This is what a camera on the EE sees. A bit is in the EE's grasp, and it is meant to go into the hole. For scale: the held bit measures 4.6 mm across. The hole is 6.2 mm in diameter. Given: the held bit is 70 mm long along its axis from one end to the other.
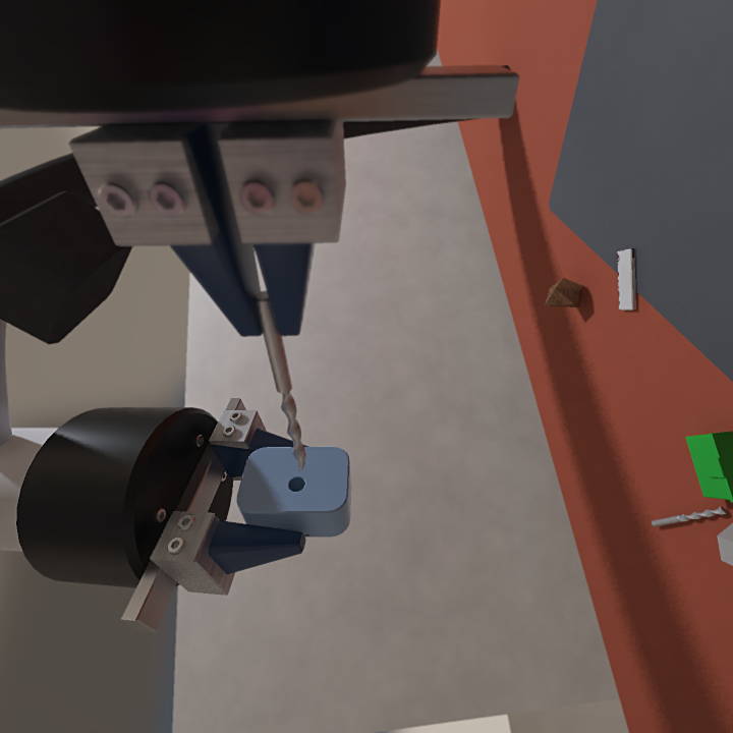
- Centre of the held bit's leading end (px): (301, 465)
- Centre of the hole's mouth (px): (296, 484)
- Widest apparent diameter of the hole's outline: 17 px
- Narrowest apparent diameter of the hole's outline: 14 px
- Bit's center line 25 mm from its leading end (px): (291, 419)
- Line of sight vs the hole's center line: 33 degrees
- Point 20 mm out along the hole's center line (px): (288, 452)
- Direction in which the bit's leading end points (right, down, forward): [0.02, 0.74, 0.67]
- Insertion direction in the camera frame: [0.02, 0.74, 0.67]
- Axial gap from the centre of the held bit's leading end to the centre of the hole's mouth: 11.9 mm
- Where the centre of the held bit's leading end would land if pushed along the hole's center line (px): (305, 484)
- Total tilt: 0 degrees
